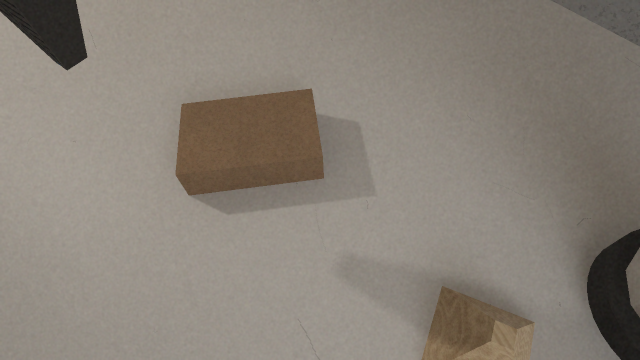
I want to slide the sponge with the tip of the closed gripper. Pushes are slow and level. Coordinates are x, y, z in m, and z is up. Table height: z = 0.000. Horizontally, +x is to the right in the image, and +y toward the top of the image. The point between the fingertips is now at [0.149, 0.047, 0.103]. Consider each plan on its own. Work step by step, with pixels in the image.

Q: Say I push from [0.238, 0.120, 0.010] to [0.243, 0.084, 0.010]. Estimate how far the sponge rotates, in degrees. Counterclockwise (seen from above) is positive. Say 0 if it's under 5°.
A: Center of mass: [251, 140]
Path: [284, 87] to [288, 122]
Looking along the push, its line passes 0.027 m left of the center of mass.
Pushing on the left turns it clockwise.
Answer: -23

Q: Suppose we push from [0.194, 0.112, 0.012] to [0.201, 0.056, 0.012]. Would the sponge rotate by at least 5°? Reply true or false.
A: Center of mass: [251, 140]
Path: [226, 94] to [226, 153]
Looking along the push, its line passes 0.018 m right of the center of mass.
Pushing on the right turns it counterclockwise.
Answer: true

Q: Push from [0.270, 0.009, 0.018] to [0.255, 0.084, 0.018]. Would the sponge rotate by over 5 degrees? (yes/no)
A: Center of mass: [251, 140]
Path: [326, 207] to [304, 114]
Looking along the push, its line passes 0.040 m right of the center of mass.
Pushing on the right turns it counterclockwise.
Answer: yes
